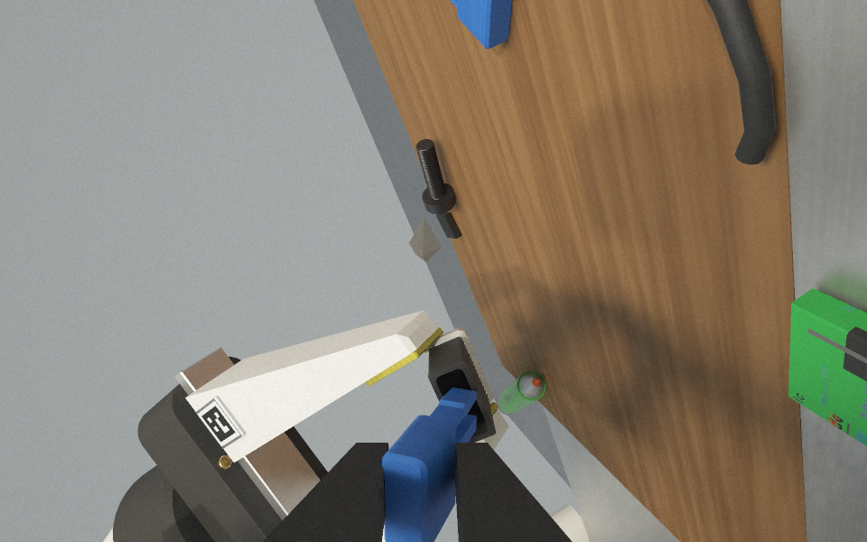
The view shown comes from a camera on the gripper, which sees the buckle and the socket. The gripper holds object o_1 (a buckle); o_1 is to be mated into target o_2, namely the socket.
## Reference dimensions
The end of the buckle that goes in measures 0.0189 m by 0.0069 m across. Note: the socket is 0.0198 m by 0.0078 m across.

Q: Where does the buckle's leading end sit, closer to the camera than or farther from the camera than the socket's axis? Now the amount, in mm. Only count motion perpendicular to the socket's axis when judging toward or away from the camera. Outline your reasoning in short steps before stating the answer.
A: Tip at (464, 419), socket at (462, 405)
Gap along the axis ≈ 3.0 mm
Pushed straight in, it lands at (463, 414)
Its miss has a component of 9.4 px farther from the camera
Scale that way ≈ 3.51 px/mm
Offset = 9.4 / 3.51 = 2.7 mm
Answer: Farther, 2.7 mm
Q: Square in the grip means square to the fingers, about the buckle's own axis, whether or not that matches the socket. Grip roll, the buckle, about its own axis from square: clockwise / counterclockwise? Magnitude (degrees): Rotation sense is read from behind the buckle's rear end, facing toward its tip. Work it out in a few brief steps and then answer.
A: Across its tip, its midline runs from (451, 417) to (477, 421)
Square in the fingers, that would run from (451, 416) to (477, 421)
So it's rolled about 1° counterclockwise
Answer: Counterclockwise, 1°
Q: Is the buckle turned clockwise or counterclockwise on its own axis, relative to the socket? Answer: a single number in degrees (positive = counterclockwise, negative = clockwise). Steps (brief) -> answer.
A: Across its tip, its midline runs from (451, 417) to (477, 421)
Matched to the socket, that would run from (452, 422) to (476, 416)
So it's rolled about 23° clockwise
Answer: -23
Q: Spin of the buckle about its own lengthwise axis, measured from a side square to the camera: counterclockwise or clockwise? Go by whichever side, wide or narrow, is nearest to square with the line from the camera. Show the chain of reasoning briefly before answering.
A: Across its tip, its midline runs from (451, 417) to (477, 421)
Square to the camera, that would run from (453, 411) to (475, 427)
So it's rolled about 30° counterclockwise
Answer: Counterclockwise
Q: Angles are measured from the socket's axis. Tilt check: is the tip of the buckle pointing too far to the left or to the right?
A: right
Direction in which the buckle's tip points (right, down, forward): [0.36, -0.23, 0.90]
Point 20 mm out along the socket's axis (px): (466, 441)
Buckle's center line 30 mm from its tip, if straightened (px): (471, 482)
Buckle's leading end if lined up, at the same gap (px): (463, 409)
